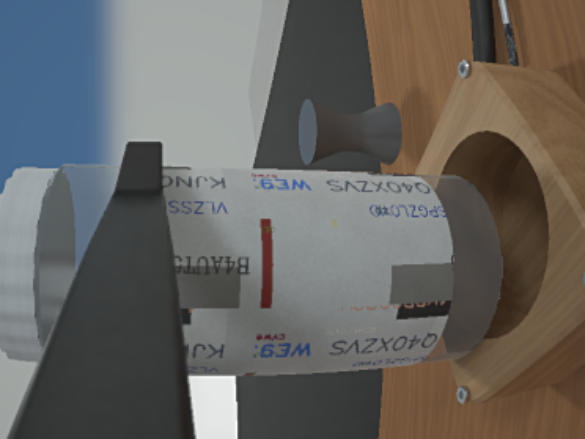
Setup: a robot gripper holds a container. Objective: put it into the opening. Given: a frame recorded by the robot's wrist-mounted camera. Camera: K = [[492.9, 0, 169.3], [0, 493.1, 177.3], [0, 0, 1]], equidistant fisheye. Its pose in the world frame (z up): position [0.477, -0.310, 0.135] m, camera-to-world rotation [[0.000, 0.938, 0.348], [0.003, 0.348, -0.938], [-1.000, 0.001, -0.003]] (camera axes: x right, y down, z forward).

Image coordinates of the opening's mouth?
(481, 235)

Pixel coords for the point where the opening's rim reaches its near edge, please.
(548, 226)

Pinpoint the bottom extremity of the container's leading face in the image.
(448, 352)

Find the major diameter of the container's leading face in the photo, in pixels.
171 px

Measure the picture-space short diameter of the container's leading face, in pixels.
91 px

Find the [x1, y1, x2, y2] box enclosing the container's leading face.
[411, 182, 502, 353]

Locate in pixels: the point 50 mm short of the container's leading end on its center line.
(316, 271)

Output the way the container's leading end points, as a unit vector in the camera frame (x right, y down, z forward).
[1.00, 0.03, 0.01]

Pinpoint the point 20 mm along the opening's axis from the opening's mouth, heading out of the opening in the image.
(428, 238)

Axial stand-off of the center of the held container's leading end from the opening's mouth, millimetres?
1 mm

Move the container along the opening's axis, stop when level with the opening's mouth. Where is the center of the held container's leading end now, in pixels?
(453, 267)

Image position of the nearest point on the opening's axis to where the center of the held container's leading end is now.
(478, 235)

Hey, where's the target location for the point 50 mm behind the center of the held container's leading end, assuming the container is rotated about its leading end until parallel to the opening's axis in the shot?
(315, 276)

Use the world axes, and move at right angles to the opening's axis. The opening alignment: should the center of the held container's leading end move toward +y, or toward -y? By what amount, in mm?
+y, 10 mm

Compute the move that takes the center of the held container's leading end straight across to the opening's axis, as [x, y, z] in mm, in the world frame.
[-17.4, 10.4, 0.0]

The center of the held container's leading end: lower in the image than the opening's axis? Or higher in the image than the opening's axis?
lower

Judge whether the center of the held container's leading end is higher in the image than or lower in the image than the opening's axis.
lower

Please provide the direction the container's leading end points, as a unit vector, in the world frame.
[0.03, 0.00, -1.00]

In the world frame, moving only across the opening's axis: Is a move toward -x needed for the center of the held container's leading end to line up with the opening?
yes

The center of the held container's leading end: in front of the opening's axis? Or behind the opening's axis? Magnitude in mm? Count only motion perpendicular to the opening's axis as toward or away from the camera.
behind, 18 mm

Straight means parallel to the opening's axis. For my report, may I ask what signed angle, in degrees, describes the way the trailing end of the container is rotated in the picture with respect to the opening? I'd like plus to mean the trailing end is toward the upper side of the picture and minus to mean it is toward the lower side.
+2°

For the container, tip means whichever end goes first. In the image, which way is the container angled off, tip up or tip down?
Tip down

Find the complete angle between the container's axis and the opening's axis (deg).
2°
